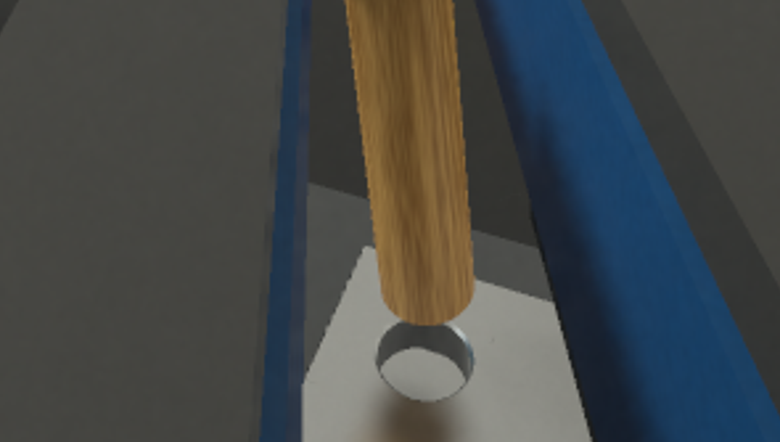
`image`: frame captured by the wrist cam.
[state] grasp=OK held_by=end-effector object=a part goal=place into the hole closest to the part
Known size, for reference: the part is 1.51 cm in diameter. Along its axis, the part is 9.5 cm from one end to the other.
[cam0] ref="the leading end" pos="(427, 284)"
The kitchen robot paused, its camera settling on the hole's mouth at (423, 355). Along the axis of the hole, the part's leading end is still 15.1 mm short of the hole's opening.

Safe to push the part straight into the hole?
No. Swing the part's top 6.9 degrees right, pivoting on its leading end. Then push it straight in.
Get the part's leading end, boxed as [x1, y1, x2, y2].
[380, 247, 474, 325]
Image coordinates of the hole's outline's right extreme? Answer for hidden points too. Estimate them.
(470, 361)
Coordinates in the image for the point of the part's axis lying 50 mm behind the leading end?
(400, 19)
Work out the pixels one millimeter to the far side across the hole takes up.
5.3
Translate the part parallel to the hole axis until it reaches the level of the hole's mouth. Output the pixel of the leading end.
(423, 355)
